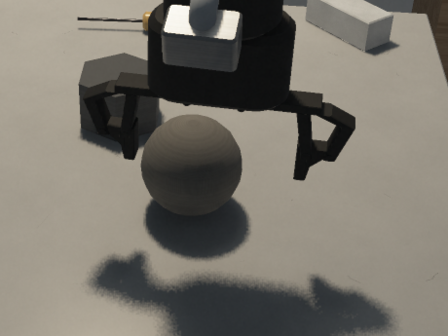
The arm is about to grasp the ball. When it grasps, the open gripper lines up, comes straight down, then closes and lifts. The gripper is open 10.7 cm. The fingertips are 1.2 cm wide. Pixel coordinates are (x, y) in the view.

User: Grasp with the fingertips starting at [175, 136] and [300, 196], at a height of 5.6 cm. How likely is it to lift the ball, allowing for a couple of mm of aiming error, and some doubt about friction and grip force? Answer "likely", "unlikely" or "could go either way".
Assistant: unlikely
